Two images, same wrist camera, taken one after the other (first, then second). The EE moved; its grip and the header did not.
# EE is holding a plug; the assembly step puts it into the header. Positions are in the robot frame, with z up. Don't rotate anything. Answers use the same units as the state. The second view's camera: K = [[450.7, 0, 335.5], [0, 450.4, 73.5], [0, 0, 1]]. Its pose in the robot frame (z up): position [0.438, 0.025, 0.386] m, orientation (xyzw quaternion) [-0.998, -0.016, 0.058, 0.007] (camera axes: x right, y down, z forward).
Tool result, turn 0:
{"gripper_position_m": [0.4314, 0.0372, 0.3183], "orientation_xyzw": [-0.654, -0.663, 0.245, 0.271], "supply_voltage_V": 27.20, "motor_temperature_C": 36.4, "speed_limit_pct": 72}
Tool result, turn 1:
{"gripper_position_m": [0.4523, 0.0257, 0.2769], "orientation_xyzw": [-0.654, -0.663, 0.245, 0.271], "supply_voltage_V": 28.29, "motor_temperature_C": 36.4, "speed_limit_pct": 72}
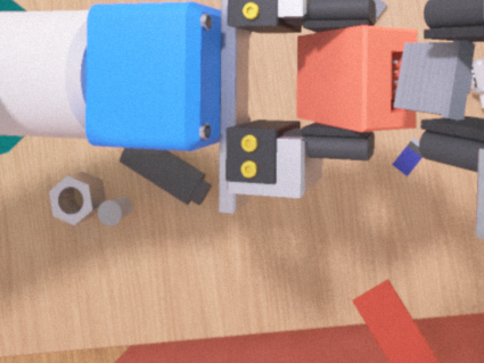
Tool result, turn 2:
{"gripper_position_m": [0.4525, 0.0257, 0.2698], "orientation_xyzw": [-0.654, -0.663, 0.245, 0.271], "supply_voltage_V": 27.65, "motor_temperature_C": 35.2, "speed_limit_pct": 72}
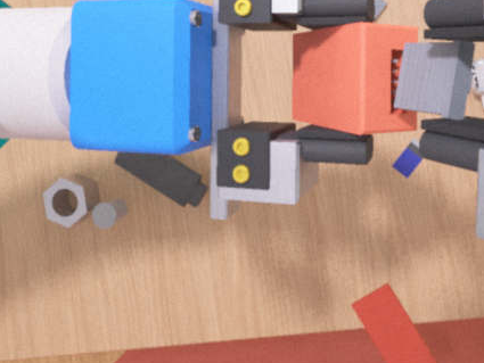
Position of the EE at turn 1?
[0.4523, 0.0257, 0.2769]

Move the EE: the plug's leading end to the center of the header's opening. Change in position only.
[-0.0016, -0.0015, -0.0039]
